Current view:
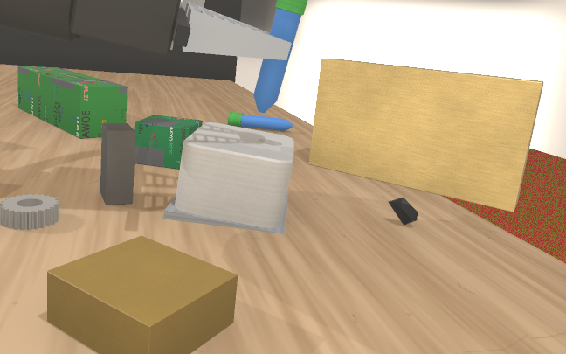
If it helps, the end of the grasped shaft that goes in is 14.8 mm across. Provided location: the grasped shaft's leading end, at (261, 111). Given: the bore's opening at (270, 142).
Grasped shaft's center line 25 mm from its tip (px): (272, 72)
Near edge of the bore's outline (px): (269, 144)
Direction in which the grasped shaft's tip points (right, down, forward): [-0.26, 0.92, 0.29]
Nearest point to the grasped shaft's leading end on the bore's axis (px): (275, 110)
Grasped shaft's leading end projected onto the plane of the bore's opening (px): (255, 144)

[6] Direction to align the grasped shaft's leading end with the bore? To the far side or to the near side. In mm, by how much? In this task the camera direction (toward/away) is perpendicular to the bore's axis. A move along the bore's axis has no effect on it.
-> Hard to tell from this view: probably between 6.0 mm to the far side and 19.0 mm to the far side. I'd look again from closer, or from another side.

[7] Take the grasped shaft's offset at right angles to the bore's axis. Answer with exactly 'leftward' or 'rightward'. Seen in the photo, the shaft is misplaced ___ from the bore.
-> leftward

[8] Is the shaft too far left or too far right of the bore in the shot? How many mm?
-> Left, 8.7 mm
